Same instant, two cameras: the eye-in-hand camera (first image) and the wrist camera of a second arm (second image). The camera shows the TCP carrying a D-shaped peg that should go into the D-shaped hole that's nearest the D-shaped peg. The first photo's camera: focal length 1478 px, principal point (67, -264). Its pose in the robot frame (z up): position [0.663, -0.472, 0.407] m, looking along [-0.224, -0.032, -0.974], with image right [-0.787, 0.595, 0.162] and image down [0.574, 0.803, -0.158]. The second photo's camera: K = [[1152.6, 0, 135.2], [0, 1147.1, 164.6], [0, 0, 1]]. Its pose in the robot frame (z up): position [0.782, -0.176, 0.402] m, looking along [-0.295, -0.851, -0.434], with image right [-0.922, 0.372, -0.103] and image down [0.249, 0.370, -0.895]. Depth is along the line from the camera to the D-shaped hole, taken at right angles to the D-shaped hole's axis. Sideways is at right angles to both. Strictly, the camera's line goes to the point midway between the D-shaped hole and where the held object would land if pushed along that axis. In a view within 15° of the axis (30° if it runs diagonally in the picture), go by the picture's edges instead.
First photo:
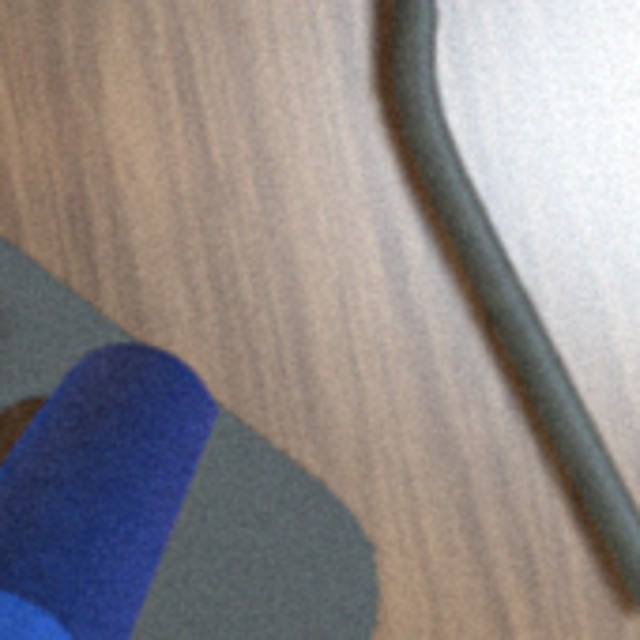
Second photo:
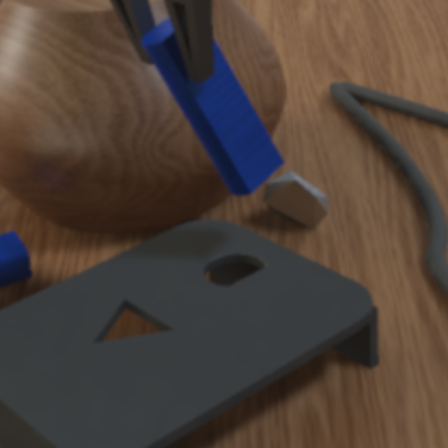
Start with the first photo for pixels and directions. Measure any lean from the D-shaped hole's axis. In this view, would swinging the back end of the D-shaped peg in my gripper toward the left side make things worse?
Yes

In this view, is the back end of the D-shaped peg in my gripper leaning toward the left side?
Yes

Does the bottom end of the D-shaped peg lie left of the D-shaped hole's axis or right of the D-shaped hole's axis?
right

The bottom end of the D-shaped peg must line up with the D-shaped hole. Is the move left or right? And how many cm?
left, 1.0 cm

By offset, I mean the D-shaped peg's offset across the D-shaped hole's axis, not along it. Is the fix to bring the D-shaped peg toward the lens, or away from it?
Away from the lens, 7 mm.

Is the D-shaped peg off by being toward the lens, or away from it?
Toward the lens, 7 mm.
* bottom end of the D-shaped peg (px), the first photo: (136, 432)
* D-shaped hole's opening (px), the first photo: (43, 480)
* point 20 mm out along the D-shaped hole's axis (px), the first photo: (74, 552)
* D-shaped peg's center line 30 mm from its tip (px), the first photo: (54, 589)
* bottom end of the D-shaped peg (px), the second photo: (257, 177)
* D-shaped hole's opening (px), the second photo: (234, 269)
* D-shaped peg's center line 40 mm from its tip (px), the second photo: (183, 51)
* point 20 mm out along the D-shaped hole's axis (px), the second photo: (229, 202)
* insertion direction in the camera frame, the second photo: [0.10, 0.90, 0.43]
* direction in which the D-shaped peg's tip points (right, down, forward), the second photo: [0.50, 0.79, 0.36]
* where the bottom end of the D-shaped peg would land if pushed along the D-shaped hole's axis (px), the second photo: (261, 249)
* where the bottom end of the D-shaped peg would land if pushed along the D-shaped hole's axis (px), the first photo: (93, 370)
